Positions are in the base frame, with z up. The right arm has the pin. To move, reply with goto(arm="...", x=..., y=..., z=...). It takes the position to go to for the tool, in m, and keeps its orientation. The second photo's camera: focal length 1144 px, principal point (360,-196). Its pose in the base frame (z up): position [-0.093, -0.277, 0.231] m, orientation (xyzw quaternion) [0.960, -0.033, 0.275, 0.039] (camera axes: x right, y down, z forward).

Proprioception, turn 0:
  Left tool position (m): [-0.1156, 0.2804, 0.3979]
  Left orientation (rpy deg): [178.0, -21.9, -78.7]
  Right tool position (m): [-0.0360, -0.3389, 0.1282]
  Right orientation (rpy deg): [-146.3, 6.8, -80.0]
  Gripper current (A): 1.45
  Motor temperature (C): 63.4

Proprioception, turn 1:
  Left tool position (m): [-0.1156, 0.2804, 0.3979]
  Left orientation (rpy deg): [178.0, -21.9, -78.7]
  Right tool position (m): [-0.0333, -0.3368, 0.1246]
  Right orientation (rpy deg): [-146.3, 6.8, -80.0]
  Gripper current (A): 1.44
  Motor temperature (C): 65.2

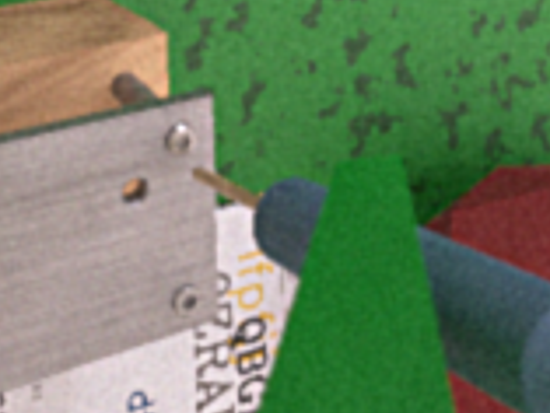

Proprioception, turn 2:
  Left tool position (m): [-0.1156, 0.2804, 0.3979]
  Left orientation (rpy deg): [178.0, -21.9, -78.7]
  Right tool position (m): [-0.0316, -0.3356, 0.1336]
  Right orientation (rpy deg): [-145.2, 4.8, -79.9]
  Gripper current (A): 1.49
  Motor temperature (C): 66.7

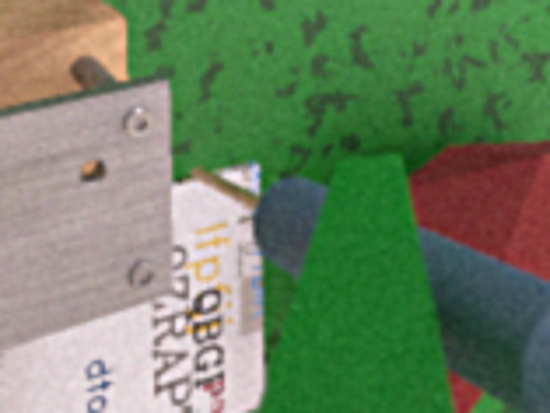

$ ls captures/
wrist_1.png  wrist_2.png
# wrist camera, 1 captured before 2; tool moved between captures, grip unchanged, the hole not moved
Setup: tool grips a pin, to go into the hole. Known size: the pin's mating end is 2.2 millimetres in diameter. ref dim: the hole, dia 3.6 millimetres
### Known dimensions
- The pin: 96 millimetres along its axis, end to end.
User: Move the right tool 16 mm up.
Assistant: goto(arm="right", x=-0.0316, y=-0.3356, z=0.1496)
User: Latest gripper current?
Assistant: 1.49 A
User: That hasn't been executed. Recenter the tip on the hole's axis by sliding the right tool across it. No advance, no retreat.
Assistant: goto(arm="right", x=-0.0435, y=-0.3373, z=0.1335)
